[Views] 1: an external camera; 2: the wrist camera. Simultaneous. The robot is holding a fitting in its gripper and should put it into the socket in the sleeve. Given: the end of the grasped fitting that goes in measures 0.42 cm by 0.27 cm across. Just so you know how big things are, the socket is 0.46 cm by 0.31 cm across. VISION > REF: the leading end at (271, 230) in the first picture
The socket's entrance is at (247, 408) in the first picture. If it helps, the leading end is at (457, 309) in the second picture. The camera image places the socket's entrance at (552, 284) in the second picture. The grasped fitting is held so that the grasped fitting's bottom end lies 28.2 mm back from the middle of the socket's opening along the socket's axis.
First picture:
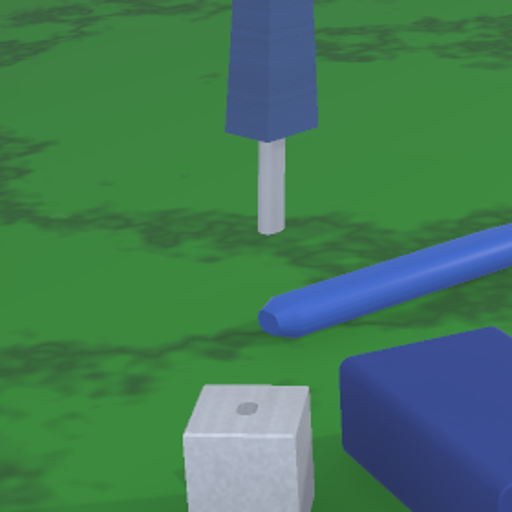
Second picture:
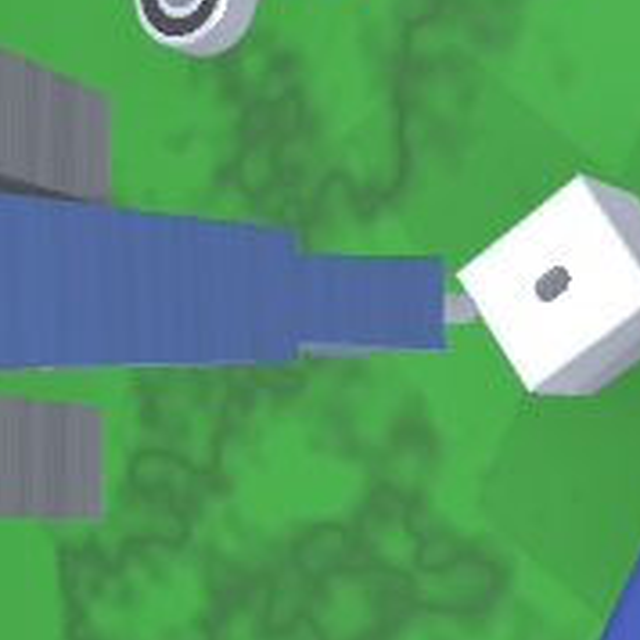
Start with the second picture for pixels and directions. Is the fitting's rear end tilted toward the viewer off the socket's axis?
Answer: Yes
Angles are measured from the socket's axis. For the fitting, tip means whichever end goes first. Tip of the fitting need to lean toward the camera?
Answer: Yes
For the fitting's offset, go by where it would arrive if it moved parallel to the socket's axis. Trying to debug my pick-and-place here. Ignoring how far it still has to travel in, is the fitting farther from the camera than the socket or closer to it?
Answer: Closer
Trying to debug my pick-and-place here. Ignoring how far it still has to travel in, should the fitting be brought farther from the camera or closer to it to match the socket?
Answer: Farther
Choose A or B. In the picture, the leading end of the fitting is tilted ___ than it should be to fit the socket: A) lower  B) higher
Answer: B
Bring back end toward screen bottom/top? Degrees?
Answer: Toward screen top, 3°
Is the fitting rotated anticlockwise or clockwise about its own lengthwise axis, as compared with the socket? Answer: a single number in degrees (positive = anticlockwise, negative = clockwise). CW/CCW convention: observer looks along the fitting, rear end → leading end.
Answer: -33
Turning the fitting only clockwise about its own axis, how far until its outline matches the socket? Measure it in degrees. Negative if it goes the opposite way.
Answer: -33
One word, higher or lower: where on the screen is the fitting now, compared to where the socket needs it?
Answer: lower
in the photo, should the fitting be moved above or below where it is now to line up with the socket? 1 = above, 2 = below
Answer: 1
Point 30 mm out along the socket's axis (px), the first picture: (234, 217)
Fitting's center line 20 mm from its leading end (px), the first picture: (272, 93)
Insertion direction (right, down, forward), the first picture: [0.08, 0.94, 0.32]
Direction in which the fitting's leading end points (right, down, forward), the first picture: [0.02, 0.94, 0.33]
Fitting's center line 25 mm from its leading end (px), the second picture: (331, 304)
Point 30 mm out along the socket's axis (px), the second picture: (427, 257)
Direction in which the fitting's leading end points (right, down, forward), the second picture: [0.52, -0.10, 0.85]
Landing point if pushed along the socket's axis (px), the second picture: (571, 327)
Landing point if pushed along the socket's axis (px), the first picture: (281, 411)
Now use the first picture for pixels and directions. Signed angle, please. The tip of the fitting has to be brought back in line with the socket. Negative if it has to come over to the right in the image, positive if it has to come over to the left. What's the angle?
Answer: -4°
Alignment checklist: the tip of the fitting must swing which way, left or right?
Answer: right
